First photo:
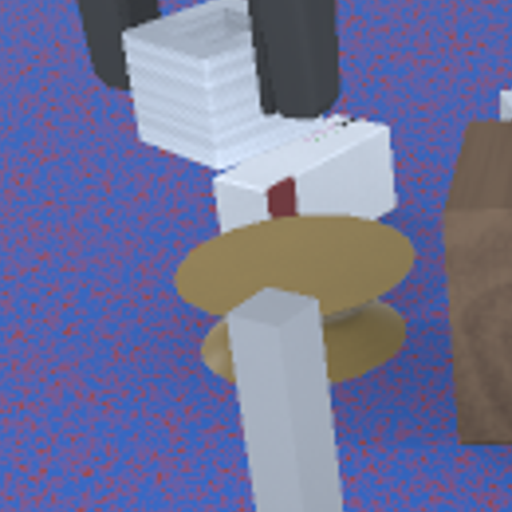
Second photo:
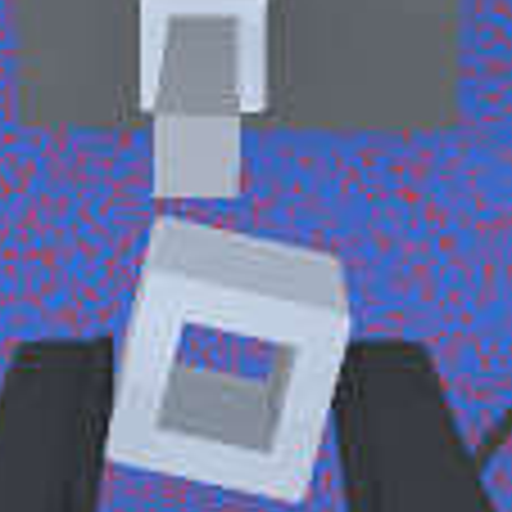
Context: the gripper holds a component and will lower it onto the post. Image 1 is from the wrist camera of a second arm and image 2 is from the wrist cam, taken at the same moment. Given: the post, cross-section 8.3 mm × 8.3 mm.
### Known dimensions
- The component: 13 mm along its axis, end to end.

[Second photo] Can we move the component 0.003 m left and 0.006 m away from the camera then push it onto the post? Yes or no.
No. That move goes the wrong way. Roll the component 13 deg counterclockwise, as seen from its rear end. Move the component 0.003 m left and 0.006 m towards the camera. Then slide it straight on.
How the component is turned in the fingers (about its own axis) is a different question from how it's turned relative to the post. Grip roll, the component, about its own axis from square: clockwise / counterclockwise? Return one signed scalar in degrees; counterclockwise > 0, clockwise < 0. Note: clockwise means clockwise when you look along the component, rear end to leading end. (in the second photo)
-14
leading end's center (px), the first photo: [232, 134]
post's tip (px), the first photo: [272, 306]
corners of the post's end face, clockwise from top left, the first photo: [225, 314], [266, 286], [318, 298], [278, 327]
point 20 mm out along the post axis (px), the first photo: [251, 155]
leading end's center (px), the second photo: [226, 322]
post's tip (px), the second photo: [196, 157]
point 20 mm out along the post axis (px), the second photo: [191, 226]
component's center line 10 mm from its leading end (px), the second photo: [226, 373]
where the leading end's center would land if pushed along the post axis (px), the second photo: [226, 220]
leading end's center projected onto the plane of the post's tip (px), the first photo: [260, 333]
